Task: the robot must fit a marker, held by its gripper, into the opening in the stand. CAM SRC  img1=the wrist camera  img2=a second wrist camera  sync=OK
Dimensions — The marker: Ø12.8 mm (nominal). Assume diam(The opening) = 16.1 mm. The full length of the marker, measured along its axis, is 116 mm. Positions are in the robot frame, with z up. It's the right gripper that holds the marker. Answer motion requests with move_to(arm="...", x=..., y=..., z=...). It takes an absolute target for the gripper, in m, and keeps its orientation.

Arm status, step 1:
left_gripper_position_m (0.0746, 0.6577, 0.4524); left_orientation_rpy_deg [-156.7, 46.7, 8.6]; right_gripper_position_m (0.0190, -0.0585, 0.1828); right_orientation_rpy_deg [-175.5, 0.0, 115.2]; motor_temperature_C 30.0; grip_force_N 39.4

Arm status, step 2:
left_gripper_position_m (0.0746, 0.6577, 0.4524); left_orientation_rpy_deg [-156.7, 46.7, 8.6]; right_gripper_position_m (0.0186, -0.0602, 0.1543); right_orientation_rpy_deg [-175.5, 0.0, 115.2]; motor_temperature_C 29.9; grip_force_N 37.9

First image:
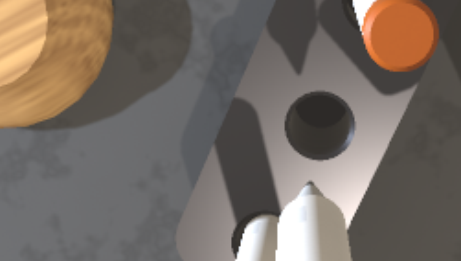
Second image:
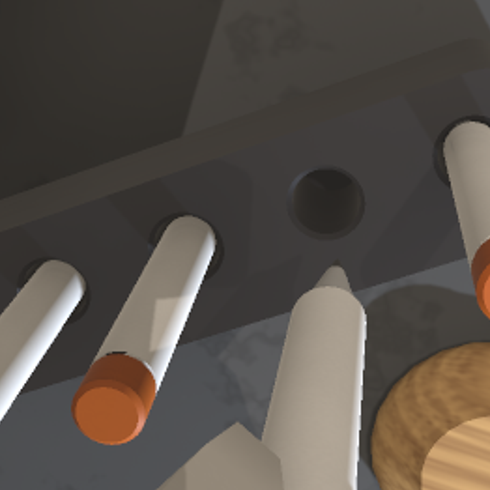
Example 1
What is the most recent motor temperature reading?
29.9 C

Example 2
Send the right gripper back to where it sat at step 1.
move_to(arm="right", x=0.0190, y=-0.0585, z=0.1828)

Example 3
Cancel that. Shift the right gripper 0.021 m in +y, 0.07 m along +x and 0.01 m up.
move_to(arm="right", x=0.0886, y=-0.0392, z=0.1643)
